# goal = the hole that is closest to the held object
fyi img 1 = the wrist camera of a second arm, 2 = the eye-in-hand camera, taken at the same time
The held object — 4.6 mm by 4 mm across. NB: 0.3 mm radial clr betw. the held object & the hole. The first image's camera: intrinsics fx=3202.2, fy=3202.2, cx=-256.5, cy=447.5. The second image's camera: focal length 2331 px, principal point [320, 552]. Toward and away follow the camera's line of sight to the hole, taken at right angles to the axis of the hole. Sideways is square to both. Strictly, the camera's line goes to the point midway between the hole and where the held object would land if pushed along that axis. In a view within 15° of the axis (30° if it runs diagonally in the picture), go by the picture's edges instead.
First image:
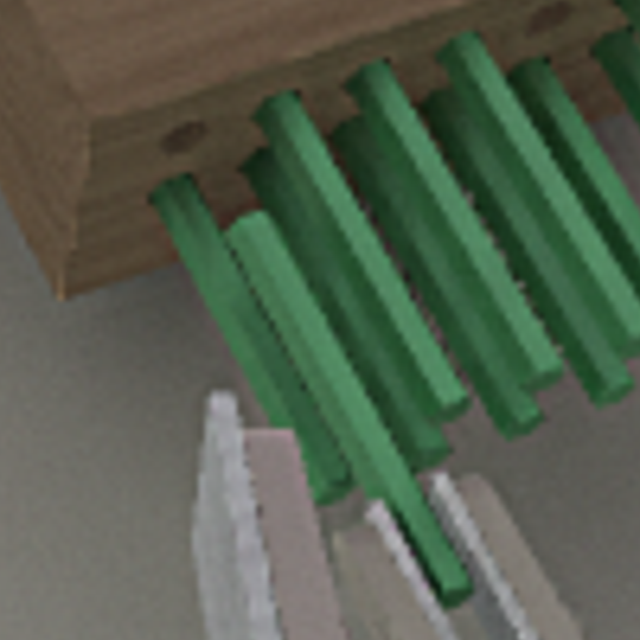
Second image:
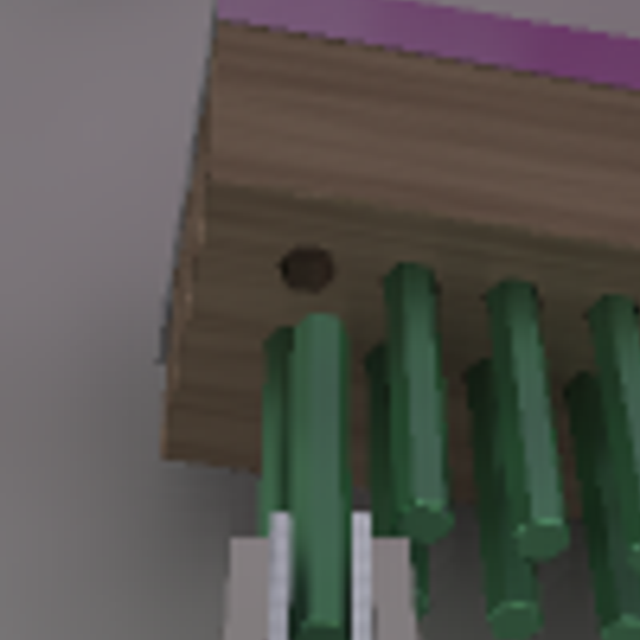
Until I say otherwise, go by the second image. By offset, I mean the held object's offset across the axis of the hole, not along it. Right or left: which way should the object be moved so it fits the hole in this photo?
left
